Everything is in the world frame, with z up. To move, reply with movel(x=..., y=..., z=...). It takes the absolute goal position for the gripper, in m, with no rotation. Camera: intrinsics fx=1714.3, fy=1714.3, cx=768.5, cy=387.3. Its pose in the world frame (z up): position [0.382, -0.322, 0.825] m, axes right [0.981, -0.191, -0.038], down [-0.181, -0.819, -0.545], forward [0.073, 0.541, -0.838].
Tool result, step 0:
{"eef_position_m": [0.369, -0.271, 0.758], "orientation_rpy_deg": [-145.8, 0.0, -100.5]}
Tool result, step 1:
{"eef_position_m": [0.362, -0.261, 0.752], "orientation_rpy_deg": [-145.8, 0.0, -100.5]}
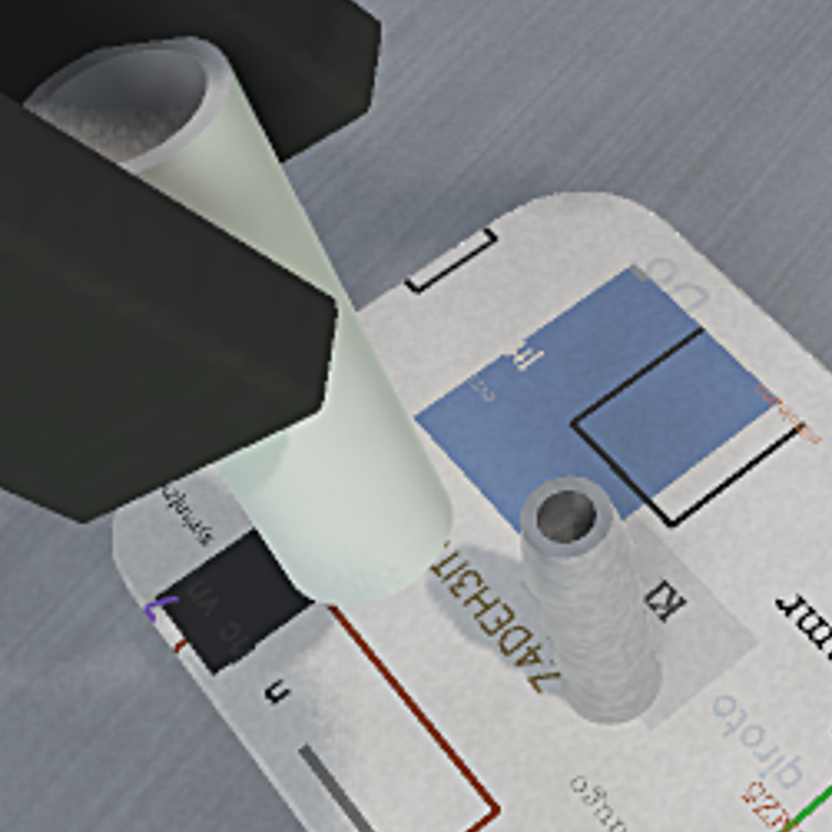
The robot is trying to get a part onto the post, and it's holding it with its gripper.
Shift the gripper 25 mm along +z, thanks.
movel(x=0.362, y=-0.261, z=0.777)
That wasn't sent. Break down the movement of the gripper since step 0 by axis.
[-0.007, 0.010, -0.006]
